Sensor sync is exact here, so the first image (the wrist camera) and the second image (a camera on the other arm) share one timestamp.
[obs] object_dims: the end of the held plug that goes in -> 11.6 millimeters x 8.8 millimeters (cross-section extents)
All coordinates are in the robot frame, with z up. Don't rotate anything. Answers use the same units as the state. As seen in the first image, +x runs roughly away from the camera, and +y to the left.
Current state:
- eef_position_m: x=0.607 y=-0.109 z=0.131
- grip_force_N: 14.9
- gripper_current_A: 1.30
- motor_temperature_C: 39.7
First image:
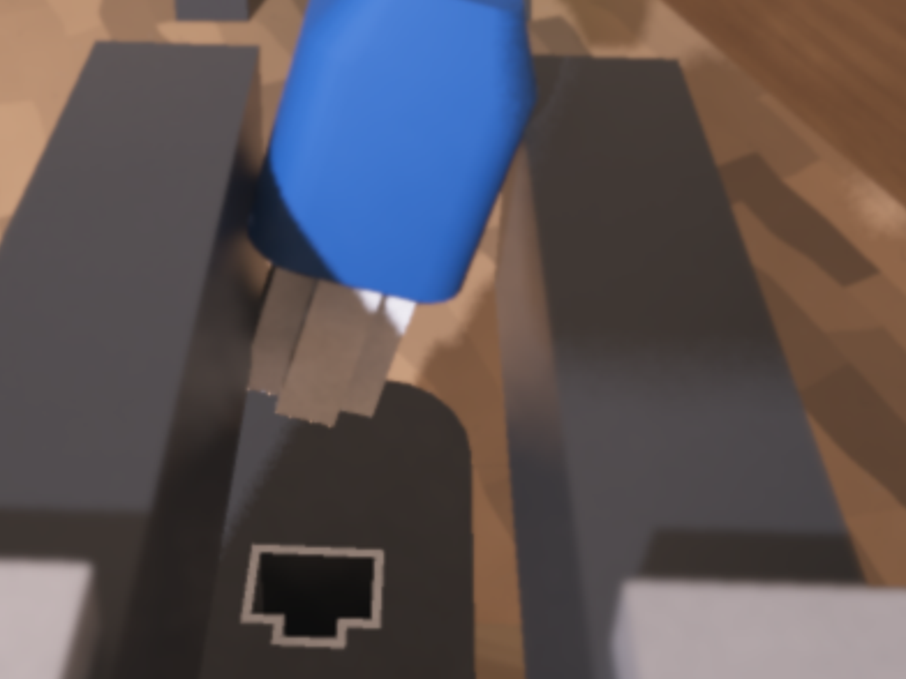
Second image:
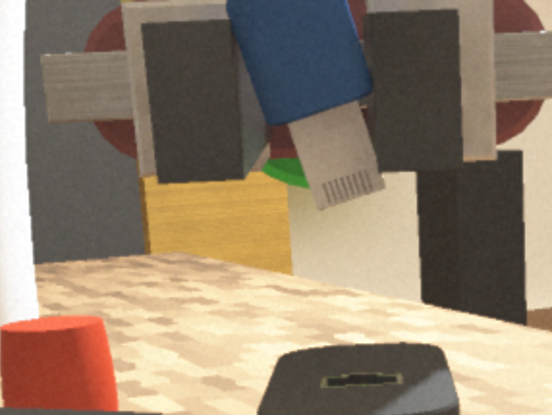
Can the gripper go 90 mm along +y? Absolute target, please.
x=0.607 y=-0.019 z=0.131

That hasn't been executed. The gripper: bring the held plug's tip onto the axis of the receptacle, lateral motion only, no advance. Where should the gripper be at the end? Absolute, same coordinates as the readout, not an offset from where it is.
x=0.607 y=-0.109 z=0.131
